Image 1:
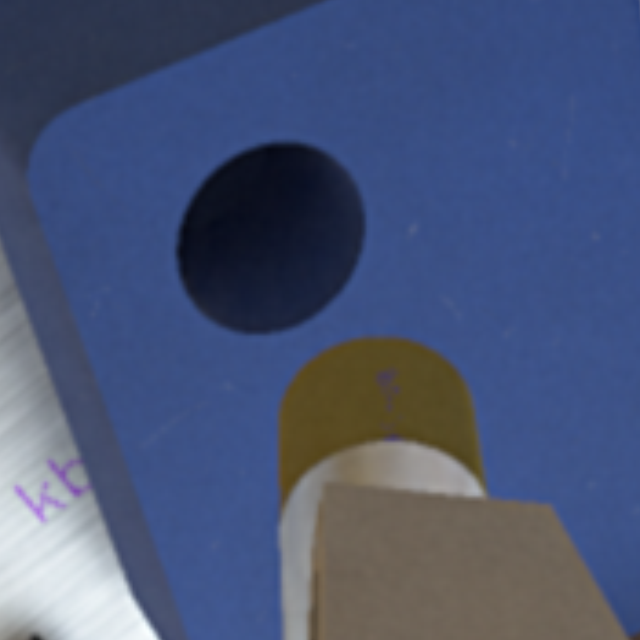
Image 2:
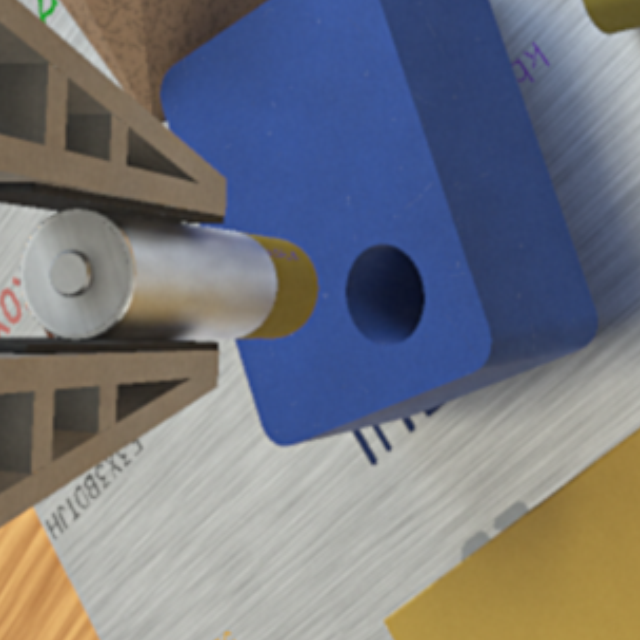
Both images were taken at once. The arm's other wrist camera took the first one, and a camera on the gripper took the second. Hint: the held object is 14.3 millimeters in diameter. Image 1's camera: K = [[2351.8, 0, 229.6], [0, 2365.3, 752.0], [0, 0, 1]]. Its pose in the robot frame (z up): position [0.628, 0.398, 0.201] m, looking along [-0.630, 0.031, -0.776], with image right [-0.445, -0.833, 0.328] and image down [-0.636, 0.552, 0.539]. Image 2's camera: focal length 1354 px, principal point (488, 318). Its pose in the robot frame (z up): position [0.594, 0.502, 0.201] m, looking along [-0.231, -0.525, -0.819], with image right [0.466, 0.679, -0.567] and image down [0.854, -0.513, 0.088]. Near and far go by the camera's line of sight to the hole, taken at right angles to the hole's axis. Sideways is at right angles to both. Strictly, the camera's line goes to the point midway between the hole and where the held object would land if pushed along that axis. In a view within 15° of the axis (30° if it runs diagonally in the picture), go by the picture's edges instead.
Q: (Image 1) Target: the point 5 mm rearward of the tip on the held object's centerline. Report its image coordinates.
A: (379, 458)
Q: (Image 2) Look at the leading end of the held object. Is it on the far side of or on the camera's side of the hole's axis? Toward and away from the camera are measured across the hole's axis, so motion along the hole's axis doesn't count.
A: Camera's side
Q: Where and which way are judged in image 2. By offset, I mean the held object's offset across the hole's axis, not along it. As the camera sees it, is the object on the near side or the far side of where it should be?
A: the near side
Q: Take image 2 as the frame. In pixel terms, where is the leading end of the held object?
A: (273, 288)
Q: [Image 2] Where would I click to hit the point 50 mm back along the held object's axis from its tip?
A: (75, 273)
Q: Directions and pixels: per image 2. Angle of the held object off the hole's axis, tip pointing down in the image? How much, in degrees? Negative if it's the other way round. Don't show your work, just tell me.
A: 4
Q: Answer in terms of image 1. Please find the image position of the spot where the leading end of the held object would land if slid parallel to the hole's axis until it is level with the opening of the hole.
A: (250, 276)
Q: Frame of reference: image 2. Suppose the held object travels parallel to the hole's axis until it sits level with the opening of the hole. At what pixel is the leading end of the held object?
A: (391, 276)
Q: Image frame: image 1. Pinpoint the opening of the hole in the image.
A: (272, 240)
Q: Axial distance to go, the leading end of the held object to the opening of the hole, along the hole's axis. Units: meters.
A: 0.027 m
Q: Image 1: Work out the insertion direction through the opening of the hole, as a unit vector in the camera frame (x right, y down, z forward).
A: [-0.33, -0.54, 0.78]
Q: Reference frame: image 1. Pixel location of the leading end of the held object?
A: (375, 420)
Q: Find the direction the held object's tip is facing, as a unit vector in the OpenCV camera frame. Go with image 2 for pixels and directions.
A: [0.27, 0.01, 0.96]
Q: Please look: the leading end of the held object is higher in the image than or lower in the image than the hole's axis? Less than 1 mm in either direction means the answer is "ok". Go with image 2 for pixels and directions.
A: Higher
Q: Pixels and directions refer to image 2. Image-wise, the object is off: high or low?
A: High
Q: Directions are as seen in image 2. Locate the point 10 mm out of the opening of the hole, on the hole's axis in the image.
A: (343, 299)
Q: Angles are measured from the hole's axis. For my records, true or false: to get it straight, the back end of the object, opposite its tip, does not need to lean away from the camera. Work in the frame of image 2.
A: False
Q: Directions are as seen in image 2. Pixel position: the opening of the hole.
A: (384, 295)
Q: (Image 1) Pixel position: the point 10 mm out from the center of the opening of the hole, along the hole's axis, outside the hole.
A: (316, 288)
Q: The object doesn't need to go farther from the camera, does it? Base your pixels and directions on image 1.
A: No, it doesn't.
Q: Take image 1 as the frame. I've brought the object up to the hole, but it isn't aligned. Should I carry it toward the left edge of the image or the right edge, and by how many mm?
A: The right edge, 3 mm
